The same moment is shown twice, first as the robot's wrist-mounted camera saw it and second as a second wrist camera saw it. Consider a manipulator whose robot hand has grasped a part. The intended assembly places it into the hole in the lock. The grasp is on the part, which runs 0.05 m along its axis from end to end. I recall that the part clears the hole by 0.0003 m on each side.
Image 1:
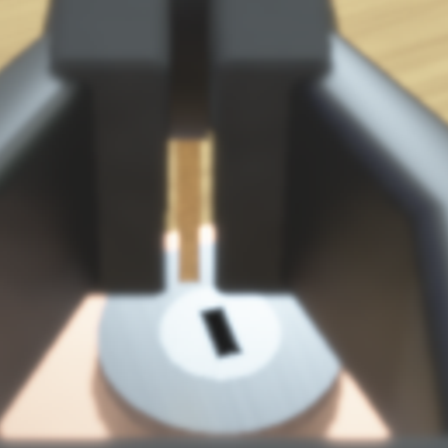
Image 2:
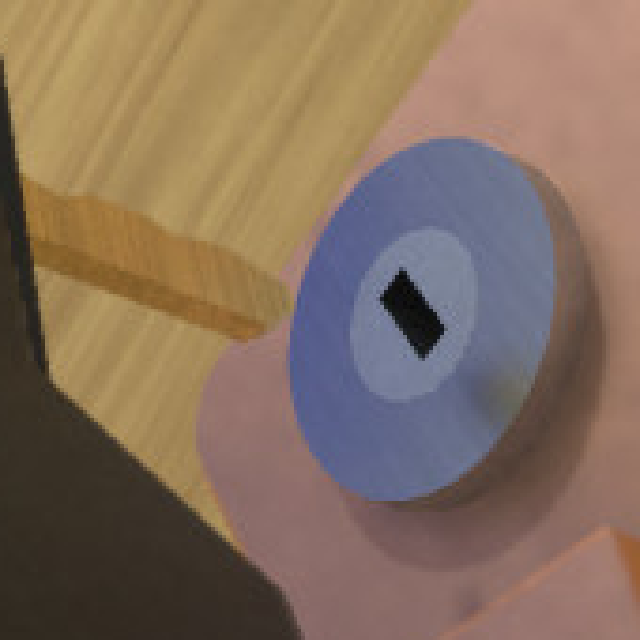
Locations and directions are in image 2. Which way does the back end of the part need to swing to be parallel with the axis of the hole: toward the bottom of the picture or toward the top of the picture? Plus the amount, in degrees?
0.0°
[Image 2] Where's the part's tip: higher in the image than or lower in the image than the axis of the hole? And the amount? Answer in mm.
3.0 mm lower
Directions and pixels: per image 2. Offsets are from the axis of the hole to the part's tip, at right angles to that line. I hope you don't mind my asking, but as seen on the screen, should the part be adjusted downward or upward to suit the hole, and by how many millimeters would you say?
Upward, 3.0 mm
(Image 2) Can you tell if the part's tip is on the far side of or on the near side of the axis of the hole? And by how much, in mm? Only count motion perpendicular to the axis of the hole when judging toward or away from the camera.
1.7 mm to the far side
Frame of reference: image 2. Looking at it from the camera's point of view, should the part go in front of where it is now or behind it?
front
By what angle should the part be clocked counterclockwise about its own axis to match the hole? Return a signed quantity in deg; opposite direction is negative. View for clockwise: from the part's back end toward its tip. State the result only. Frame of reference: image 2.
16.3
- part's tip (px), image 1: (188, 277)
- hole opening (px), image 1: (220, 332)
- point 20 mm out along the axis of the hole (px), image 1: (222, 201)
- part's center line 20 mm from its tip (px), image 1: (188, 137)
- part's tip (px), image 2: (281, 308)
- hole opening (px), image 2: (412, 313)
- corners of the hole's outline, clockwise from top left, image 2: (402, 266), (447, 329), (422, 362), (378, 298)
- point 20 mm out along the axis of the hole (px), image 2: (189, 225)
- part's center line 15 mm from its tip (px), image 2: (109, 242)
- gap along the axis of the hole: 9.4 mm
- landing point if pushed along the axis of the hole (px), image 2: (383, 347)
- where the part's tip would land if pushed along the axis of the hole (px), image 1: (188, 337)
